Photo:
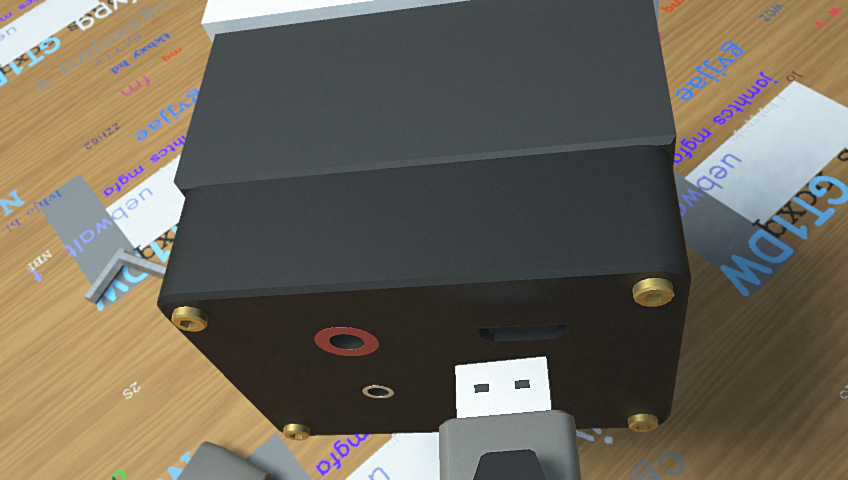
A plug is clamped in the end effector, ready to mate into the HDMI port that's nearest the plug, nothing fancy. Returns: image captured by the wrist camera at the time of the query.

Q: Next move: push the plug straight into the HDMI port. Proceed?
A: Not yet. Tilt the plug's rear end 3 deg left, pivoting on its tip. Twist it 2 deg clockwise, as seen from its rear end. Move the plug 3.4 mm right and 3.1 mm away from the camera. Then slide it straight in.
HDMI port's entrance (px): [522, 333]
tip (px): [502, 365]
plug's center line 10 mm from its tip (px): [506, 428]
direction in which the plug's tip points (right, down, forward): [-0.01, -0.84, 0.54]
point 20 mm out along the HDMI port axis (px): [526, 453]
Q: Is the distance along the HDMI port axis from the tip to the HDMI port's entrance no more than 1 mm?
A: no
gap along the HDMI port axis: 7.2 mm
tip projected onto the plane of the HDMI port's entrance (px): [502, 324]
